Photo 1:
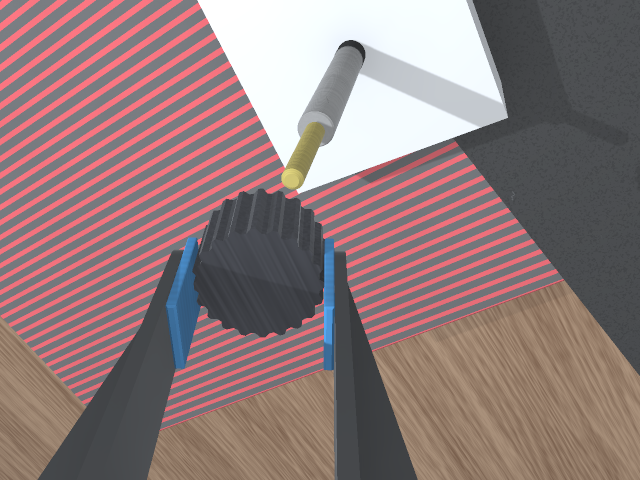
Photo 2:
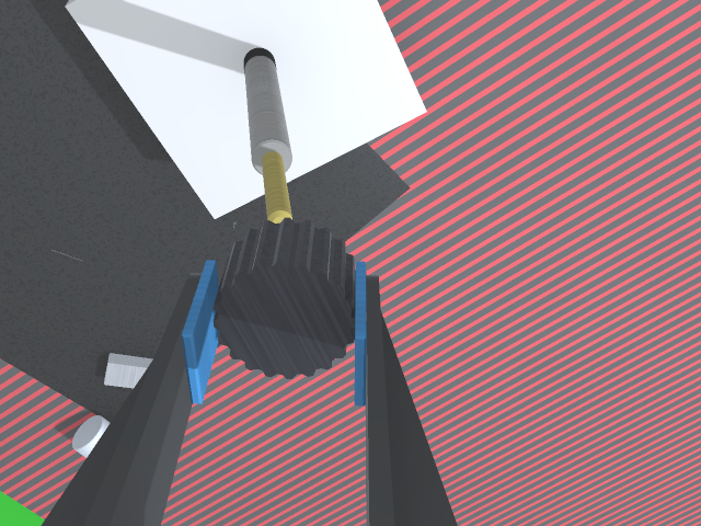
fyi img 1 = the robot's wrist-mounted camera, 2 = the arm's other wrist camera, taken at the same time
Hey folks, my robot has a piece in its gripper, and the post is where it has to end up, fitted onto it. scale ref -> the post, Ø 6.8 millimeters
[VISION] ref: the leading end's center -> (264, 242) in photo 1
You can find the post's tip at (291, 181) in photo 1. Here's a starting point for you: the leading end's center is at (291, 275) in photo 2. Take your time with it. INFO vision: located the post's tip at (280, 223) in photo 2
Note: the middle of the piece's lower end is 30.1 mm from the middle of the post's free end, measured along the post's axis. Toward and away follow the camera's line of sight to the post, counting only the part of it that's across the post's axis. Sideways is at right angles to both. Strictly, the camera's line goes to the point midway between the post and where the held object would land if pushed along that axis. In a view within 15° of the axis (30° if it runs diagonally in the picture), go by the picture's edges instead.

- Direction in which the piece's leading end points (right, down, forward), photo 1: [0.01, -0.53, 0.85]
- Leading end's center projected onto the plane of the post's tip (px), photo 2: (283, 213)
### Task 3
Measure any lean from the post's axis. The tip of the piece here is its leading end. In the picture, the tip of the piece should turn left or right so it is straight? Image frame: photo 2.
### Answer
left
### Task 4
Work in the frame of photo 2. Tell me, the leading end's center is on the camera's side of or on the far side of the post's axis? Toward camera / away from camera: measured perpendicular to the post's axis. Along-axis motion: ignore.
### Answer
Camera's side
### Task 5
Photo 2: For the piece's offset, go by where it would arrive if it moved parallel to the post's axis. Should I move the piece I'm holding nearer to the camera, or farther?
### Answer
I should move it farther.
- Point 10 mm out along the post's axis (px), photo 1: (284, 196)
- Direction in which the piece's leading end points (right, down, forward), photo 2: [0.01, -0.53, 0.85]
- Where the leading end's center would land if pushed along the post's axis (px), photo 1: (289, 190)
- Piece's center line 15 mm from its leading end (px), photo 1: (259, 276)
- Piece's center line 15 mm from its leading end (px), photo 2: (286, 313)
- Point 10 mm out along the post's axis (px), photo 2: (283, 242)
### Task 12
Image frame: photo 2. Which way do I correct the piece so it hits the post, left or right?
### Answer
left
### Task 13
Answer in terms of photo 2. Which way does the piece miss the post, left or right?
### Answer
right
